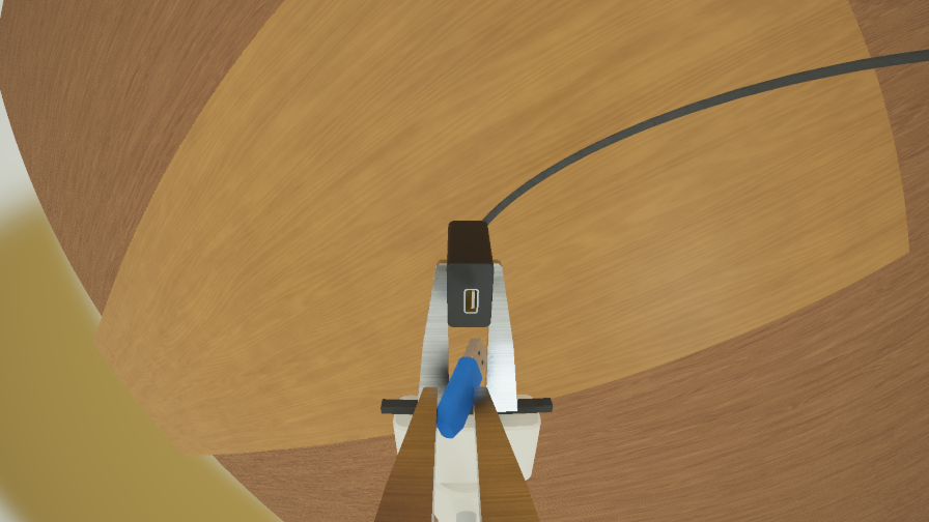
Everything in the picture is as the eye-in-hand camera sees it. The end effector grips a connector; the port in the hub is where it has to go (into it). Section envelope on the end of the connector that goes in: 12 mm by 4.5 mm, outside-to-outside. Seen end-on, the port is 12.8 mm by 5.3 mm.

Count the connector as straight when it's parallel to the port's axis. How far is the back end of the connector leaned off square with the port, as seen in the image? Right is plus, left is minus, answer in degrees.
-19°

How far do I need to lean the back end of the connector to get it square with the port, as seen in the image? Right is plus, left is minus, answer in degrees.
19°

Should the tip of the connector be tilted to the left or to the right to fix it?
The tip should be tilted to the left.

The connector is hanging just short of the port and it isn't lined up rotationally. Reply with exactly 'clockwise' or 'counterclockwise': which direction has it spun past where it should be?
counterclockwise

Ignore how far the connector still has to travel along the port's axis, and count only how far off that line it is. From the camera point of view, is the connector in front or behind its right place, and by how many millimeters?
Behind, 2.9 mm

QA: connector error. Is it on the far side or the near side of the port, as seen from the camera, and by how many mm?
Far side, 2.9 mm

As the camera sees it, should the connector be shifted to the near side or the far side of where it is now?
the near side

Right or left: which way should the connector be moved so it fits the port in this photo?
left

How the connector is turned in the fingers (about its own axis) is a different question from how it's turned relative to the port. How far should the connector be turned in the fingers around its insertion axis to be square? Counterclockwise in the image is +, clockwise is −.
-17°

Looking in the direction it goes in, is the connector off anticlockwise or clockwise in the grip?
anticlockwise
